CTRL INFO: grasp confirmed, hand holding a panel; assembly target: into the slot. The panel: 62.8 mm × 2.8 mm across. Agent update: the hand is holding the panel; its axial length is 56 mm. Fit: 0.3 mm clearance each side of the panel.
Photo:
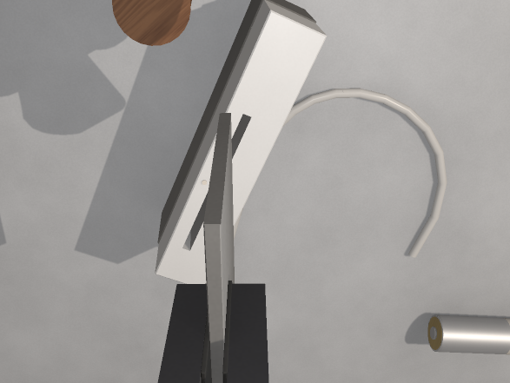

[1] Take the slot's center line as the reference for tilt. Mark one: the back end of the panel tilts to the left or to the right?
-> left

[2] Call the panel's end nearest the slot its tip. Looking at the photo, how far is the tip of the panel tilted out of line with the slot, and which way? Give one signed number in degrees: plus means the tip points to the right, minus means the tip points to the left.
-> 4°

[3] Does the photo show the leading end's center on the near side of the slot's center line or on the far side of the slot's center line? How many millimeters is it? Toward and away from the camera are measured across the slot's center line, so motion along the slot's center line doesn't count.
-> 22.3 mm to the near side

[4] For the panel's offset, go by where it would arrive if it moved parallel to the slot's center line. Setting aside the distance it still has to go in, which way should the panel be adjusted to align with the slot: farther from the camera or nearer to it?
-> Farther

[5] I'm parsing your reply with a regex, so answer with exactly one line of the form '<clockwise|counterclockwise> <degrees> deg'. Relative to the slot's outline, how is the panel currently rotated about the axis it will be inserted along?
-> counterclockwise 24 deg

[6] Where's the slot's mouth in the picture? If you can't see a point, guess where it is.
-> (215, 186)

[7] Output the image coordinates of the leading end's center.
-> (228, 224)

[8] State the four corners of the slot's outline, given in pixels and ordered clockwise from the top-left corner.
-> (243, 113), (251, 117), (190, 250), (182, 248)

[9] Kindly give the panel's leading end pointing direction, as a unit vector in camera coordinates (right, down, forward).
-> [0.00, -0.46, 0.89]

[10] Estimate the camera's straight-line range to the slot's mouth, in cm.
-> 23.1 cm

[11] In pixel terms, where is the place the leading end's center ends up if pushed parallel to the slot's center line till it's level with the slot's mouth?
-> (221, 132)
